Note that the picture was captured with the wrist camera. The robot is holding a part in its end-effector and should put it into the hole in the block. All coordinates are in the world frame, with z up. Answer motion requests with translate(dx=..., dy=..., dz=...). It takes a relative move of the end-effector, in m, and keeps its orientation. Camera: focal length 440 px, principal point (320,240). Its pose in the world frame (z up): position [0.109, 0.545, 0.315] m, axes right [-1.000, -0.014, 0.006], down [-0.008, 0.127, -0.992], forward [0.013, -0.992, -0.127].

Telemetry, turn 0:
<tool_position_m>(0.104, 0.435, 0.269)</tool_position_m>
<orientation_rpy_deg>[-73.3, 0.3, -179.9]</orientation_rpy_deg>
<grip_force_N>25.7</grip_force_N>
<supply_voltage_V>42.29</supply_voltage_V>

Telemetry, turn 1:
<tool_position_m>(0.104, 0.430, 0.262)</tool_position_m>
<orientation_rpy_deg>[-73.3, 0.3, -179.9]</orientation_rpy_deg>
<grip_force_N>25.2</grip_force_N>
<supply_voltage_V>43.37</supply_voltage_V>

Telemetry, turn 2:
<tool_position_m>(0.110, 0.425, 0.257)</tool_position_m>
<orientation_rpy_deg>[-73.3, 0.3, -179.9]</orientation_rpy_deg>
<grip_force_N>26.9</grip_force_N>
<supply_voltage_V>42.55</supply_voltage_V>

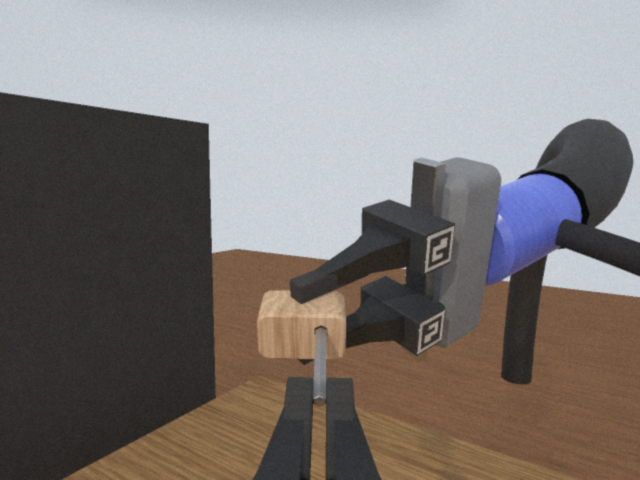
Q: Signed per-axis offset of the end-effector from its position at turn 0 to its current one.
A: (0.006, -0.010, -0.012)

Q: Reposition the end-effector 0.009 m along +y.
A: translate(dx=0.000, dy=0.009, dz=0.000)
